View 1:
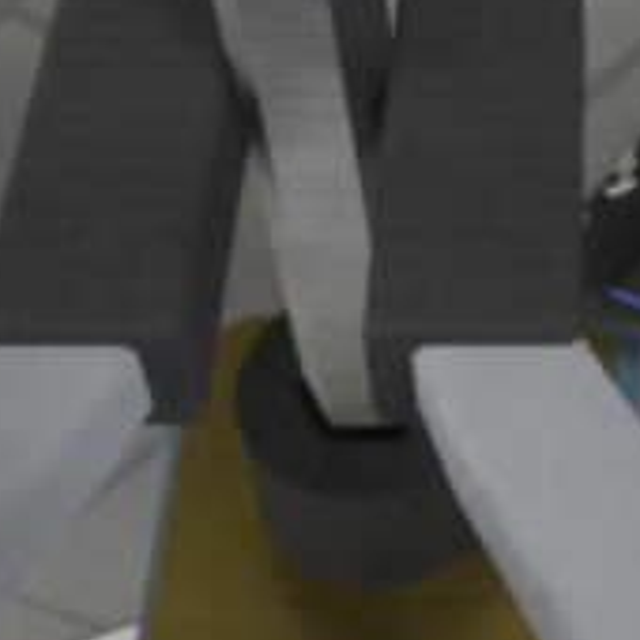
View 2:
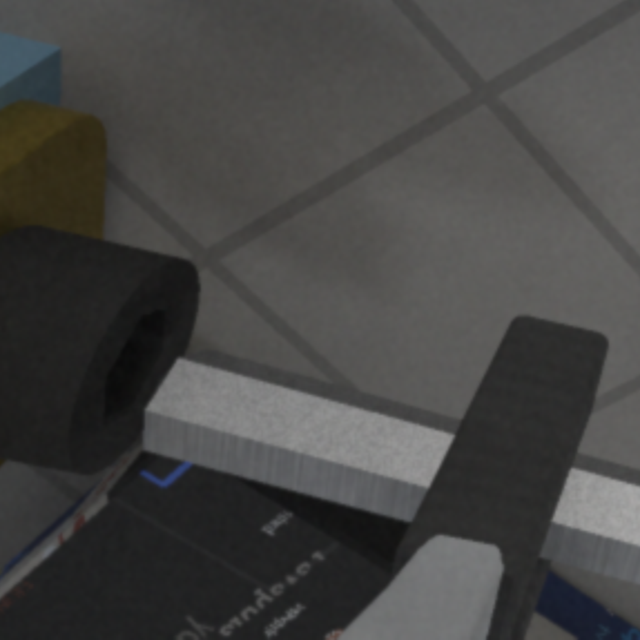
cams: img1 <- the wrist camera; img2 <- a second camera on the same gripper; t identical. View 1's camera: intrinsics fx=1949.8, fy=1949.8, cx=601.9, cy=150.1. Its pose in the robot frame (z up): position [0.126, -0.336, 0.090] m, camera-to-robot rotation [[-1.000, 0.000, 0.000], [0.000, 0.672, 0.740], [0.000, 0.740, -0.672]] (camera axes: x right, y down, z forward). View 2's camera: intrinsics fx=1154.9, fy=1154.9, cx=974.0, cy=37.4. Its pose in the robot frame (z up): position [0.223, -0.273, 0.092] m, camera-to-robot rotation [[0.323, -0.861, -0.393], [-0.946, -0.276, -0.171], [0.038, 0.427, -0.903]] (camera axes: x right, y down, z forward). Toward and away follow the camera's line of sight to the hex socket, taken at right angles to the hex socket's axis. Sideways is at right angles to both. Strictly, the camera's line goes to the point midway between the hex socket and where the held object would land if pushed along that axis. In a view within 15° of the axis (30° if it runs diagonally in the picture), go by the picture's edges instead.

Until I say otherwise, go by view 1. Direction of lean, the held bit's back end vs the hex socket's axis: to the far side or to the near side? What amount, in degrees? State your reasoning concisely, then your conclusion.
Tip at (371, 378)
30 mm back along its center line: (314, 73)
If it were straight, that would be at (320, 37)
The difference has a component of 33.2 px to the near side
At about 13.72 px/mm, that's 33.2 / 13.72 = 2.4 mm
Its back end leans asin(2.4 / 30) = 5° that way, so its tip points to the far side
=> near side, 5°
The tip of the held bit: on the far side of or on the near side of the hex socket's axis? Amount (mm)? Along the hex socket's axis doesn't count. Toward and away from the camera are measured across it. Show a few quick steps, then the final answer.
View 1: tip at (371, 378), hex socket at (367, 384)
View 2: tip at (169, 395), hex socket at (139, 363)
Let g be the gap along the axis, d the offset away from view 1's camera, and s the offset to the right in view 1
s ≈ 0.3 mm
In view 1 it looks 0.4 mm out along the axis: 0.59 g + 0.81 d = 0.4
In view 2 it looks 2.9 mm out along the axis: 0.94 g + 0.18 d + 0.29 s = 2.9
Solving: g = 3.4 mm, d = -2.0 mm
=> near side, 2.0 mm
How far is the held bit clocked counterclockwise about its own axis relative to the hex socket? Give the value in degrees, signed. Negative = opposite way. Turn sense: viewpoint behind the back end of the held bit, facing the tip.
0
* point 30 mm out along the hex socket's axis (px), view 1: (317, 57)
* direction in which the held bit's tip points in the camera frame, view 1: [0.00, 0.61, 0.79]
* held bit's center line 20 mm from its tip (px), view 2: (417, 464)
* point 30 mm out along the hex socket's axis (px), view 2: (515, 444)
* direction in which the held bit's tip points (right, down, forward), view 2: [-0.95, -0.31, -0.09]
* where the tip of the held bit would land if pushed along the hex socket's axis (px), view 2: (124, 386)
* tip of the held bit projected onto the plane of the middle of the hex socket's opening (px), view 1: (376, 408)
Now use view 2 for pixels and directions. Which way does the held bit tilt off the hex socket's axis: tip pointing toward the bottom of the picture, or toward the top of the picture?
up
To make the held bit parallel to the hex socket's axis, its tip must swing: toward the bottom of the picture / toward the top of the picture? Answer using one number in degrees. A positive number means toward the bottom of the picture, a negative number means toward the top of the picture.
3
